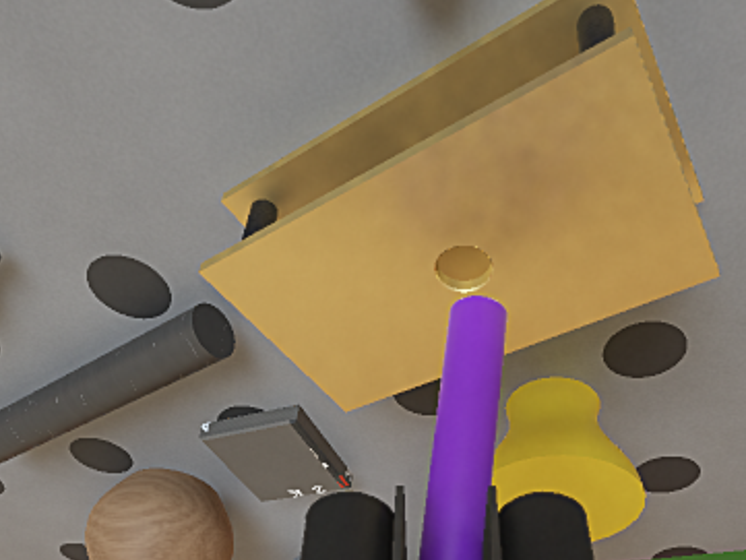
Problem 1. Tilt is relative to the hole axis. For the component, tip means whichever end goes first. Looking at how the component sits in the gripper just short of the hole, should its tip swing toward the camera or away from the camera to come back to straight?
Its tip should swing 11° away from the camera.

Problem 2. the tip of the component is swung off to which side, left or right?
right

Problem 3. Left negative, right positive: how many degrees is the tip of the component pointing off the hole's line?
4°

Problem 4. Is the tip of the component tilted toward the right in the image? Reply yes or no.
yes

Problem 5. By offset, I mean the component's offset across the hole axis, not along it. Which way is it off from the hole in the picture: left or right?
Right

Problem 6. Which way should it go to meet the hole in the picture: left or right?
Left

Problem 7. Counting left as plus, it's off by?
-2.6 mm

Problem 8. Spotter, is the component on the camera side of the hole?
Yes

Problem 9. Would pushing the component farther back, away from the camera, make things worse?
No

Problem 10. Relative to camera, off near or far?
Near
